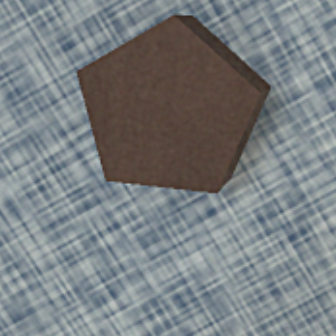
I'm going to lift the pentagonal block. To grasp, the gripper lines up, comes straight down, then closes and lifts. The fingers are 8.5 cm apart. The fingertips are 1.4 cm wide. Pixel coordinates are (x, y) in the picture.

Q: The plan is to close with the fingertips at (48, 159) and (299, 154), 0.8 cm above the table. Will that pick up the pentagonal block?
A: Yes
